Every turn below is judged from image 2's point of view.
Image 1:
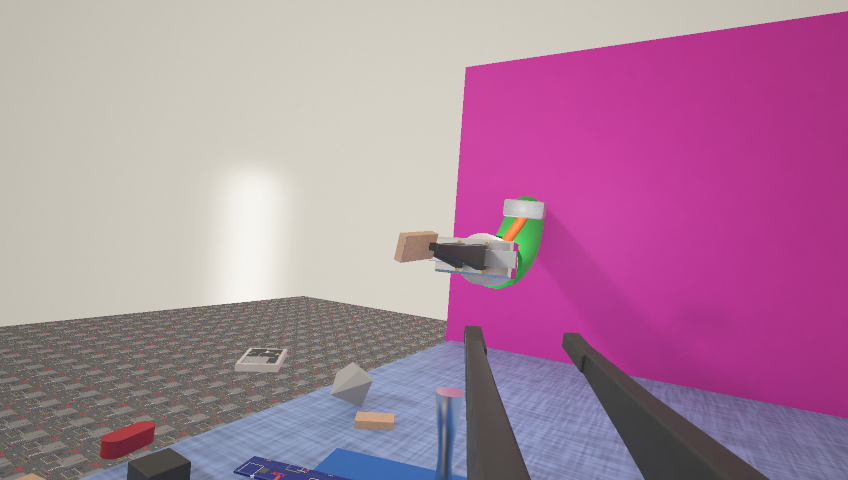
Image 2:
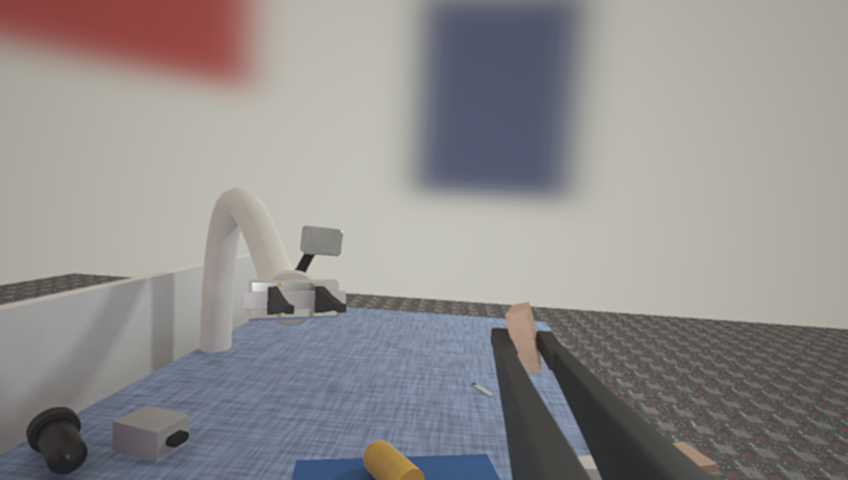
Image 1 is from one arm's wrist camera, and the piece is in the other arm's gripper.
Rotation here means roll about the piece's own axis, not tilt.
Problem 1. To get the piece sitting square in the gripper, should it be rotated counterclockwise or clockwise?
clockwise
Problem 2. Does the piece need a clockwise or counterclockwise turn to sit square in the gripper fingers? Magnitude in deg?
clockwise, 16°
